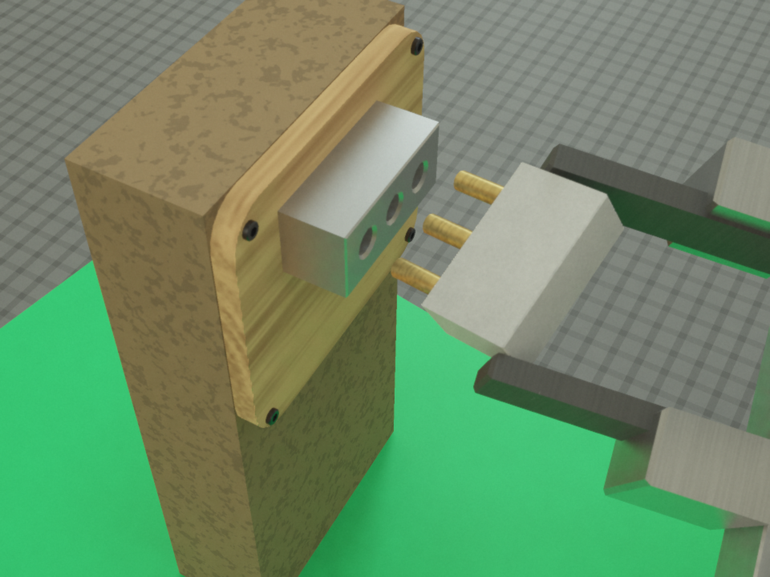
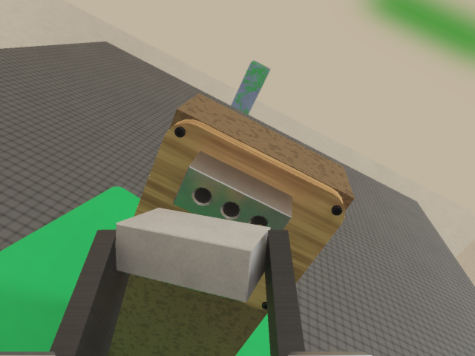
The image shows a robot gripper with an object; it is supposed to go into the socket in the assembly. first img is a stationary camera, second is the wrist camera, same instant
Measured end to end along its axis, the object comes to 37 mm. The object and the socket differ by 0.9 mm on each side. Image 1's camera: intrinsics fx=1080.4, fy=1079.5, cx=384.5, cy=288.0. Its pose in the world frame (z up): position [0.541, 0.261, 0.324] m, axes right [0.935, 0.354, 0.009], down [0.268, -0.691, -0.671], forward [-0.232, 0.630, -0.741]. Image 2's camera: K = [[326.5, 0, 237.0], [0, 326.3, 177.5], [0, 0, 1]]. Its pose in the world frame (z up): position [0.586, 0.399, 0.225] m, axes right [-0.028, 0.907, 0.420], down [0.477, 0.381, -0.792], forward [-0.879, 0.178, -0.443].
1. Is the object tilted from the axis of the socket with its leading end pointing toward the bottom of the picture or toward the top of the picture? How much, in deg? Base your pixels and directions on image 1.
Up, 3 degrees
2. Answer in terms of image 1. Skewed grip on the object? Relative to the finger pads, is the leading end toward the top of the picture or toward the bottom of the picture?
Up
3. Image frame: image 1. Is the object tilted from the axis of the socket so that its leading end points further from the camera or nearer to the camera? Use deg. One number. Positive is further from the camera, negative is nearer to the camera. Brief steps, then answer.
If it were straight, the object would be seen about 72° from end-on
It's seen about 52° from end-on
Its tail end leans 72 - 52 = 20° nearer to the camera, so its leading end points further from the camera
=> 20
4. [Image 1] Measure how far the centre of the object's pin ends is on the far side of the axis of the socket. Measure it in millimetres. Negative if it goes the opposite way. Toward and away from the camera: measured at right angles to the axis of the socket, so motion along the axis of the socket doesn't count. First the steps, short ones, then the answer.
Image 1: leading end at (430, 223), socket at (394, 208)
Image 2: leading end at (226, 225), socket at (230, 210)
Let g be the gap along the axis, d the offset away from image 1's camera, and s the offset downward in image 1
s ≈ 0.4 mm
In image 1 it looks 8.4 mm out along the axis: 0.94 g + 0.34 d = 8.4
In image 2 it looks 0.2 mm across the axis (right is positive): 0.57 d - 0.82 s = 0.2
Solving: g = 8.6 mm, d = 0.9 mm
=> 0.9
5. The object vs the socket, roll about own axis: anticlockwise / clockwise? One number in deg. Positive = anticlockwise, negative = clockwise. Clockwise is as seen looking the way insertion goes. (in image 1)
24
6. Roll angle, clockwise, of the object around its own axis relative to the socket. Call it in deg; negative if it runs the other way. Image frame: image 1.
-24
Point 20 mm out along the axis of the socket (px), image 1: (476, 240)
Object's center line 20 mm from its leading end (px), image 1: (499, 255)
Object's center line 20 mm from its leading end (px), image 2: (204, 241)
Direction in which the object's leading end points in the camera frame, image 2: [0.29, -0.10, 0.95]
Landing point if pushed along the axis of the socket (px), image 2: (230, 212)
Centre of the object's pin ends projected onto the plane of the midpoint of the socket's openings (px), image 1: (395, 210)
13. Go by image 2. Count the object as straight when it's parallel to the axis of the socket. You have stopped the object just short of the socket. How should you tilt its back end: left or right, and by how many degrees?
Right, 14°
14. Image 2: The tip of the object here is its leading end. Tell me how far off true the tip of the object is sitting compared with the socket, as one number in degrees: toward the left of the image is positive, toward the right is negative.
-14°
